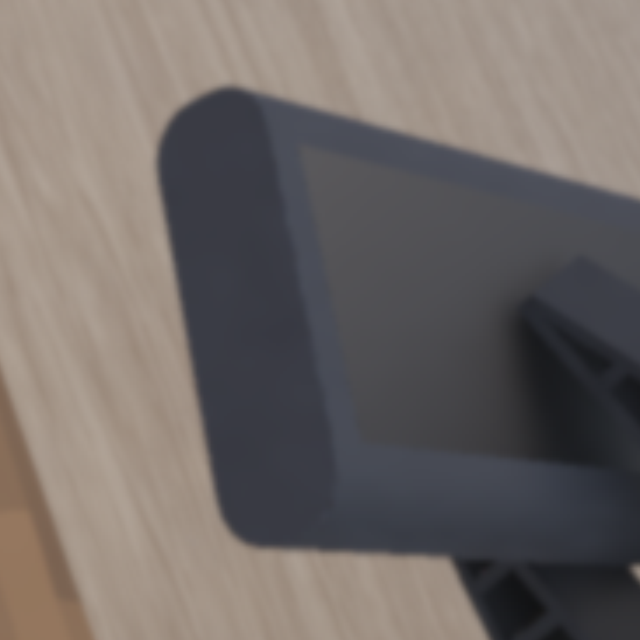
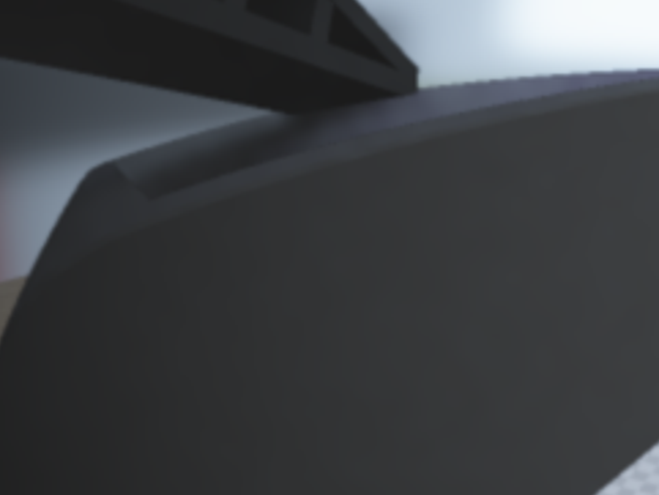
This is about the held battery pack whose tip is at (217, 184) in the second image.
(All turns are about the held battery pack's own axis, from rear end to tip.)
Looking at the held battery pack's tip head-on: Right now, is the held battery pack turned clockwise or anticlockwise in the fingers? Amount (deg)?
17.1 degrees clockwise
